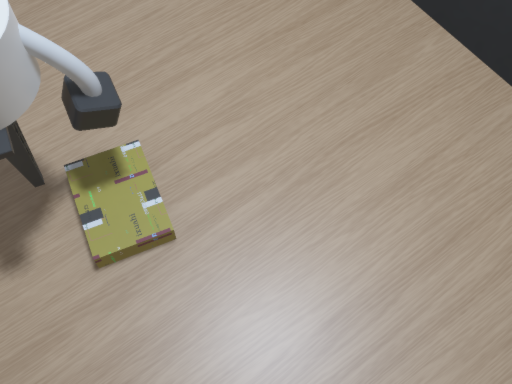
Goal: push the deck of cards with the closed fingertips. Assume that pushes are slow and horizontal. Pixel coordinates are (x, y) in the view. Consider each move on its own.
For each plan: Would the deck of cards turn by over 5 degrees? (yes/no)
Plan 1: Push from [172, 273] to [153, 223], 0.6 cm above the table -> yes
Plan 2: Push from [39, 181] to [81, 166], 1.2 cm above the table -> yes
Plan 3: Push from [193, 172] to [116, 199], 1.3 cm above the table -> no
